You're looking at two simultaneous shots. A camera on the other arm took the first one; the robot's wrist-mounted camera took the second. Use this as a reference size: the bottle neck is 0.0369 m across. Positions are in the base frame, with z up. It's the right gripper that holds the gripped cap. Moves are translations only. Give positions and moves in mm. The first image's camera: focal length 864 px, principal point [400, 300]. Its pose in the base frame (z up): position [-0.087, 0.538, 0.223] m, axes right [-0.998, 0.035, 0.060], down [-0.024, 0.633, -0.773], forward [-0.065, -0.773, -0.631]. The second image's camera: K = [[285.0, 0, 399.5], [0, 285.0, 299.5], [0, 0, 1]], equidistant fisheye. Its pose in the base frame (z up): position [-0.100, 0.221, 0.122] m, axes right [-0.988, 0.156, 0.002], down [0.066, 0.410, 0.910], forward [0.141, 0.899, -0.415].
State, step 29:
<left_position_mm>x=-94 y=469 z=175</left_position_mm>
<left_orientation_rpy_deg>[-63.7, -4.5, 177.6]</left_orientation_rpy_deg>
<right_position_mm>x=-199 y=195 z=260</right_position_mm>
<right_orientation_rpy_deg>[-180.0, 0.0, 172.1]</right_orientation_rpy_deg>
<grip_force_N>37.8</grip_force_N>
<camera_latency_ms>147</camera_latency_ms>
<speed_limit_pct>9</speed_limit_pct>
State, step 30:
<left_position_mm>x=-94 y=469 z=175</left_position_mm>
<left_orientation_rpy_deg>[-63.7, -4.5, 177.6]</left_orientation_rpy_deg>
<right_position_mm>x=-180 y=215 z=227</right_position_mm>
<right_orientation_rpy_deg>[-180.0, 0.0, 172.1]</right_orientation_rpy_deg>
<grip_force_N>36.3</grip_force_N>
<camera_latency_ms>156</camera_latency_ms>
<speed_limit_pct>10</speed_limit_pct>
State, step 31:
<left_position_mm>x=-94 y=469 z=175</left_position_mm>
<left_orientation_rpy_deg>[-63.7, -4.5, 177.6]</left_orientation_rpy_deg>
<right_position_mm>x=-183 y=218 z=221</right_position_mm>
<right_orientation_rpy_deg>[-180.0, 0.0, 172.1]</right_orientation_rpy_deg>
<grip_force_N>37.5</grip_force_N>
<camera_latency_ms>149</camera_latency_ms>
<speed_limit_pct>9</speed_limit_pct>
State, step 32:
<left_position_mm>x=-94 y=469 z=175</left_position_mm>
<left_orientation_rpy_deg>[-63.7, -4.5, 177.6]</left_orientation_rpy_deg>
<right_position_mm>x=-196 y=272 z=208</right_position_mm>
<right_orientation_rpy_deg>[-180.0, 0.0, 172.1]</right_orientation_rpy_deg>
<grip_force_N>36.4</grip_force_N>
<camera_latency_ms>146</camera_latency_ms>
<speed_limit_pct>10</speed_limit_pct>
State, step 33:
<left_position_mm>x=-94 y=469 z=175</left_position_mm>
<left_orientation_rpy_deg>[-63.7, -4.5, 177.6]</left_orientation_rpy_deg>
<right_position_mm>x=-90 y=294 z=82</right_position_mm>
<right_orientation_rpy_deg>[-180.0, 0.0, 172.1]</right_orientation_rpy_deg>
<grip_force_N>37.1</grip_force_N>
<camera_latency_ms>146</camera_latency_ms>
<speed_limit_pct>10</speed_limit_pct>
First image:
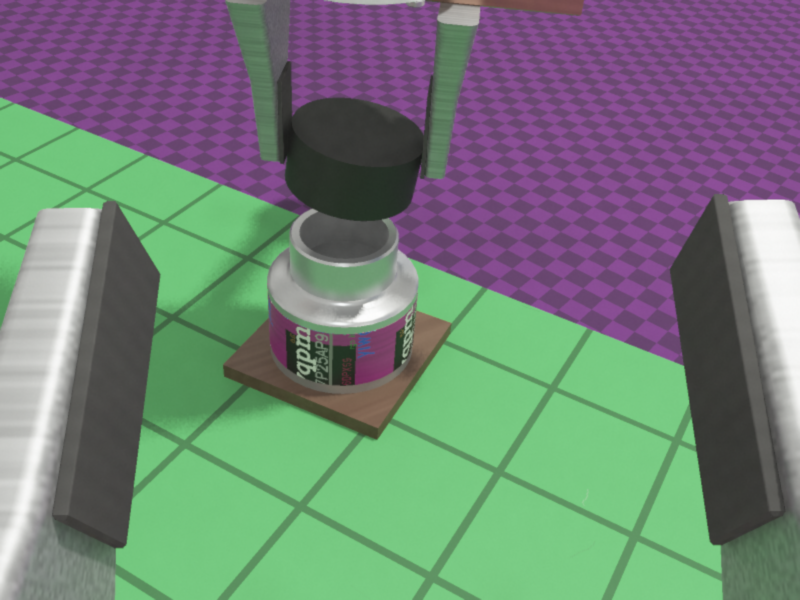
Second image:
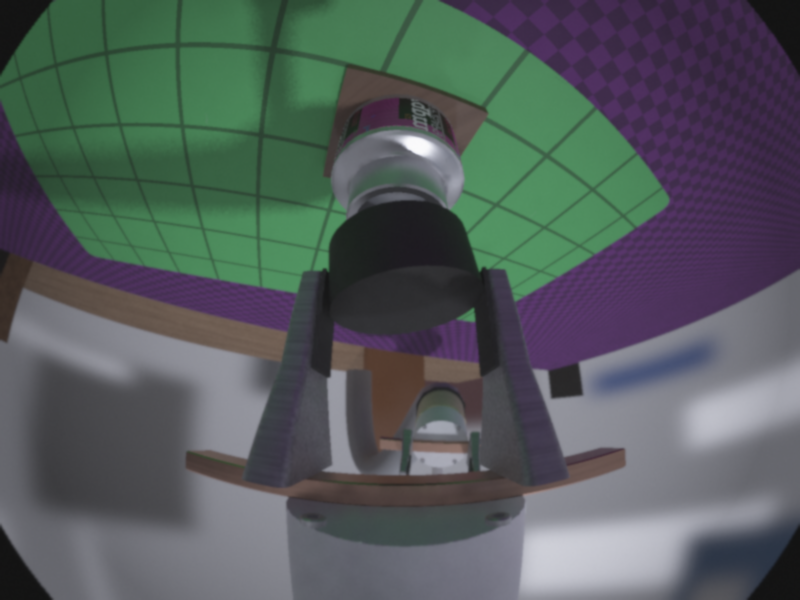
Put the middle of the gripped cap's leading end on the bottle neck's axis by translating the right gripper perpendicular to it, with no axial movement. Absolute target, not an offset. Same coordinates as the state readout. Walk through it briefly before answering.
Now at x=-90 y=294 z=82
Move by x=1 y=6 z=0
x: -90 + 1 = -89
y: 294 + 6 = 300
z: 82 + 0 = 82
Final answer: x=-89 y=300 z=82
